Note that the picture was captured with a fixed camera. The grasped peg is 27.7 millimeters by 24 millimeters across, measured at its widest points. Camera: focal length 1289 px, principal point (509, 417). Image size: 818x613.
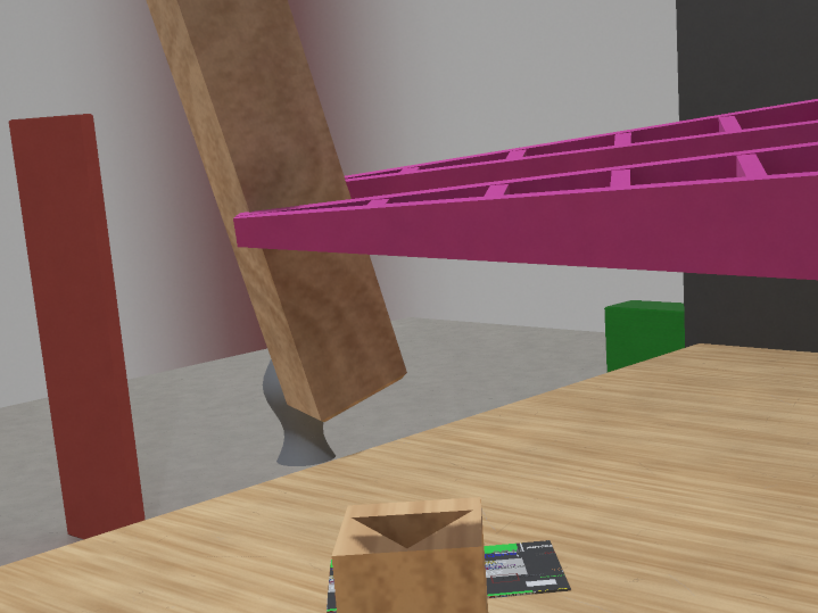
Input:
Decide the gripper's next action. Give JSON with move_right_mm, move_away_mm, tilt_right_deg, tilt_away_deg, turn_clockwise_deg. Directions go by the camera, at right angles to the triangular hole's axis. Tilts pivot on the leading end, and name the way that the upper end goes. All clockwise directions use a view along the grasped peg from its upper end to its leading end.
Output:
{"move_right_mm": 13.1, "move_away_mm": 13.6, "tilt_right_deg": 13, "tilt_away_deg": 0, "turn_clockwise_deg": -7}

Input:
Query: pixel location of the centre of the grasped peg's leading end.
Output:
(339, 402)

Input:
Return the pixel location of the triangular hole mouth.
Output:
(410, 524)

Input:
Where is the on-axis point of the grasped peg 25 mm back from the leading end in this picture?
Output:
(301, 289)

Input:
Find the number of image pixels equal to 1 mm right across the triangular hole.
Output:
4.4

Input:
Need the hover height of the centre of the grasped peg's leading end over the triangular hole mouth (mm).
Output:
32.6

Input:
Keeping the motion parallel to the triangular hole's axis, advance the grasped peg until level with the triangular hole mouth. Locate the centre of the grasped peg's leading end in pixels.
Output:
(353, 549)

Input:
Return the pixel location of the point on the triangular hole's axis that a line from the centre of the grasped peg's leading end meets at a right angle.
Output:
(399, 384)

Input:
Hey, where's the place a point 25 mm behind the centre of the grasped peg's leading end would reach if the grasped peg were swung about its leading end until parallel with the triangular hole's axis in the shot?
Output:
(329, 284)
